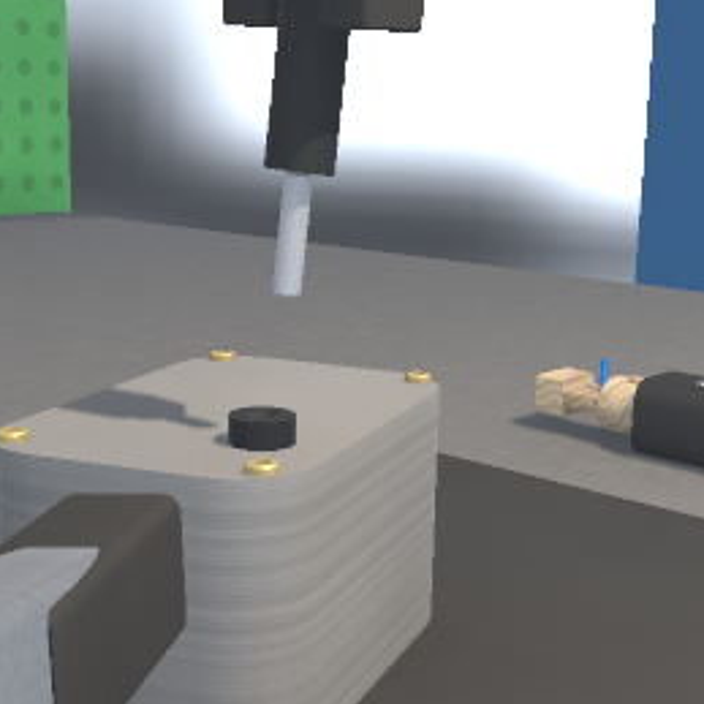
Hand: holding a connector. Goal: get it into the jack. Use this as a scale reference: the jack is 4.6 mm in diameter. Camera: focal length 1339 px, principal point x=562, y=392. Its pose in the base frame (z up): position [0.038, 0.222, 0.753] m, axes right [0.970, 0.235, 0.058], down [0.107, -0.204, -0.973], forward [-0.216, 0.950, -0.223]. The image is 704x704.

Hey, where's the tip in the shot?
x=285, y=297

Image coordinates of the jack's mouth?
x=262, y=414

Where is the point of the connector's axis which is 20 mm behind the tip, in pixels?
x=300, y=157

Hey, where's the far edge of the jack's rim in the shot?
x=262, y=410

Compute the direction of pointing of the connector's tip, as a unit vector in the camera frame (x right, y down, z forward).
[-0.14, 0.98, 0.16]

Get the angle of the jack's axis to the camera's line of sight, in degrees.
76

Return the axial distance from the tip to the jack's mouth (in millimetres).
17.2

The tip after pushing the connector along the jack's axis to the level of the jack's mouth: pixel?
x=284, y=412

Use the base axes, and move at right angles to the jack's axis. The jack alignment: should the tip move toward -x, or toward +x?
-x

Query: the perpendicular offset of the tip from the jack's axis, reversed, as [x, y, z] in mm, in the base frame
[-2.4, -2.3, 0.0]

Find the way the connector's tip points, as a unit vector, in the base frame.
[-0.06, -0.08, -0.99]

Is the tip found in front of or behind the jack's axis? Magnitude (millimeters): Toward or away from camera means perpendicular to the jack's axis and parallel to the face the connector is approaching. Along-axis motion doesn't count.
1.1 mm behind

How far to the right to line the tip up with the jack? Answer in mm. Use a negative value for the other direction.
-3.2

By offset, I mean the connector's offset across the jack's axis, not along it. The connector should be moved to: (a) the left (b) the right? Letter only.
a

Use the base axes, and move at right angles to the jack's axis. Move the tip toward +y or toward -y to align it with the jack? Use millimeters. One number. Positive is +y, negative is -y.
-2.3
